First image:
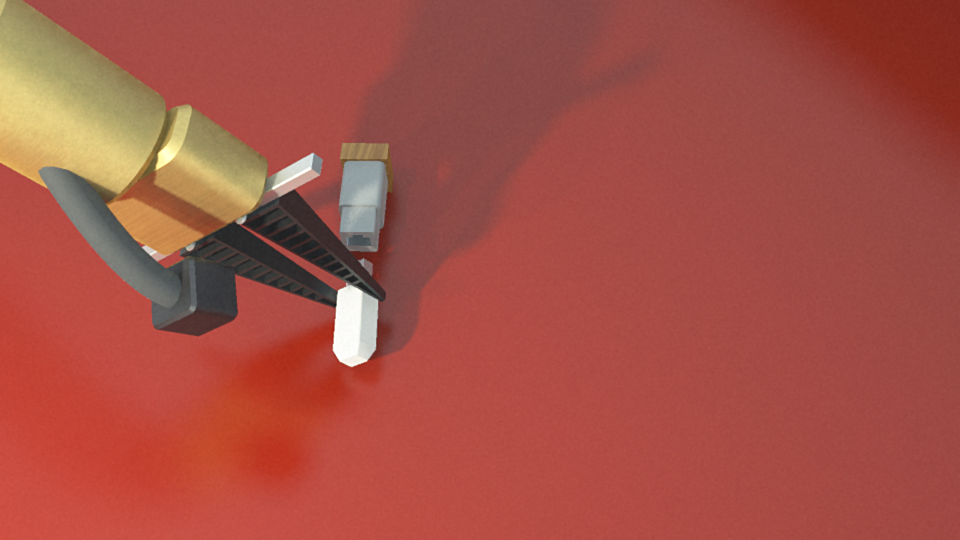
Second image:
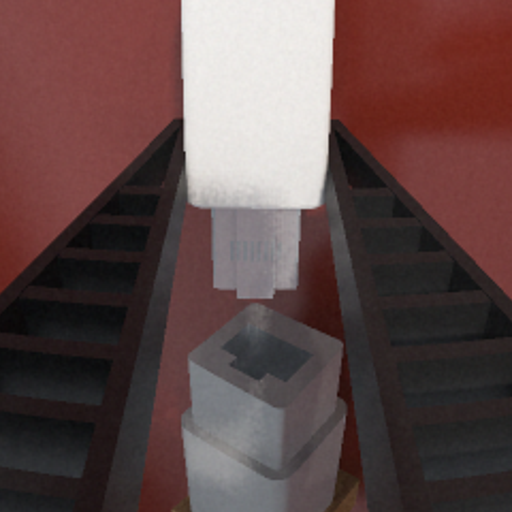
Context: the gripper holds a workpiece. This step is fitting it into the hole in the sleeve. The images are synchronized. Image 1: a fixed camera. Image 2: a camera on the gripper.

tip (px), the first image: [360, 264]
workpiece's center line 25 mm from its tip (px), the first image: [357, 307]
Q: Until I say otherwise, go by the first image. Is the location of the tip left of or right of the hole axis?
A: right
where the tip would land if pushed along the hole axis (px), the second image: [254, 346]
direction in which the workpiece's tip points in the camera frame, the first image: [-0.01, -0.86, 0.52]
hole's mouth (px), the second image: [266, 351]
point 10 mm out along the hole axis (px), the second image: [267, 304]
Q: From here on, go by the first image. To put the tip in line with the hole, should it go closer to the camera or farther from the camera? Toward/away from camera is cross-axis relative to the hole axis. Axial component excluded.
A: farther
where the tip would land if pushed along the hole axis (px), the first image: [362, 241]
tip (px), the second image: [255, 276]
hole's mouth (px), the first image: [358, 241]
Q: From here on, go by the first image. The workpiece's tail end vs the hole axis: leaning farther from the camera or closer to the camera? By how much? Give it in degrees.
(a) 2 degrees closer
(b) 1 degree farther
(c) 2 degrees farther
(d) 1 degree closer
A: c
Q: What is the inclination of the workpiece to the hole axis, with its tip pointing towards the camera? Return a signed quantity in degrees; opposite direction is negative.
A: +2
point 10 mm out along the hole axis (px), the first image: [356, 257]
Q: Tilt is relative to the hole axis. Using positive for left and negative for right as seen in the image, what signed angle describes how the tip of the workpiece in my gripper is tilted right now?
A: 2°
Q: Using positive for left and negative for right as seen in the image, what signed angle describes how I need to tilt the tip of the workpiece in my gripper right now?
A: -2°
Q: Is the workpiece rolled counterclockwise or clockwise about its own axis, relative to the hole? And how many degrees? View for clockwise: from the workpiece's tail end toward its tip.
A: 36 degrees counterclockwise
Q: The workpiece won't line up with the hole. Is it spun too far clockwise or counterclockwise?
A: It's spun 36° too far counterclockwise.
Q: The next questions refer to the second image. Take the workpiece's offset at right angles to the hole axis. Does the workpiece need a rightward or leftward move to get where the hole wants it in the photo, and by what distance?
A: Rightward, 1.9 mm
